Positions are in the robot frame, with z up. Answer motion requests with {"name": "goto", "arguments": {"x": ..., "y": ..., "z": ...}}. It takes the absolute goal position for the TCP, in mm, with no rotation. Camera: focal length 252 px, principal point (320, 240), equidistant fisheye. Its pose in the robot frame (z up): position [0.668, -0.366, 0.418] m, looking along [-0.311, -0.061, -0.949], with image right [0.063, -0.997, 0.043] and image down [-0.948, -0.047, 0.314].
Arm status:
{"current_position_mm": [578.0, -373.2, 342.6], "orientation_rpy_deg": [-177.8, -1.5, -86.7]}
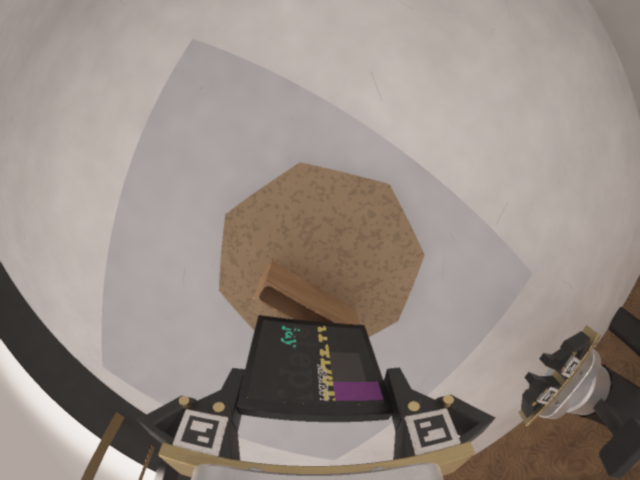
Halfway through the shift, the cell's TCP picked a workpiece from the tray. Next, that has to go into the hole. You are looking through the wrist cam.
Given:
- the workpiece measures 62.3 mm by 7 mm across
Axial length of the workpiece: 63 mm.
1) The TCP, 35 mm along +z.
{"name": "goto", "arguments": {"x": 578.0, "y": -373.2, "z": 377.6}}
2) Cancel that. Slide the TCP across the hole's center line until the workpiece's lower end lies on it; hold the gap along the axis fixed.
{"name": "goto", "arguments": {"x": 579.0, "y": -372.6, "z": 342.6}}
